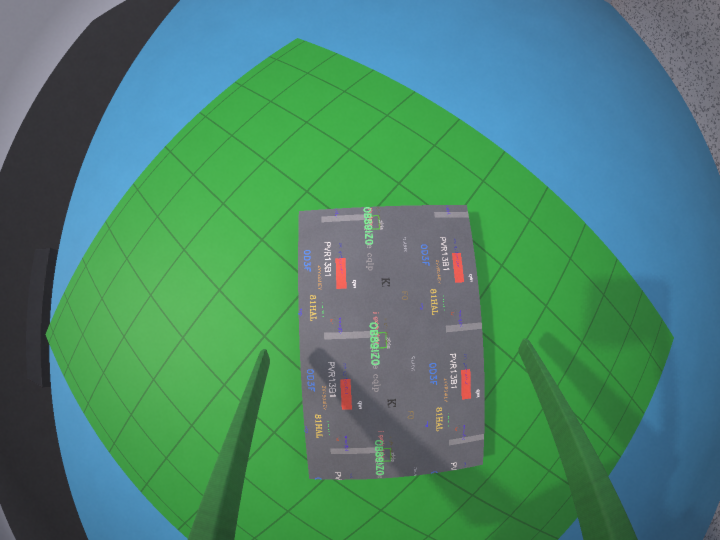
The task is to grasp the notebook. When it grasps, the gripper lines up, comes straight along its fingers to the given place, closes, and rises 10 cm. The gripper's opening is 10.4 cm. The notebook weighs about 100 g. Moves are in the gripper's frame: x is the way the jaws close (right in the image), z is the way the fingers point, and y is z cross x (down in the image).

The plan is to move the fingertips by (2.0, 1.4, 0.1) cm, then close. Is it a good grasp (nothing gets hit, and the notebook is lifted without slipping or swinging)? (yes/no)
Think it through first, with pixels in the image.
Open fingertips: (321, 374) and (544, 357)
Their height above the table: 1.9 cm
Way in: clear.
Between the pads: nothing. They close 0.7 cm to the side of it.
Answer: no

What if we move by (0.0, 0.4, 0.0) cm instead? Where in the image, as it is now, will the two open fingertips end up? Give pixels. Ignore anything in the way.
(270, 361) and (517, 351)

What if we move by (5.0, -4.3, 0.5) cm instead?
(400, 249) and (629, 249)
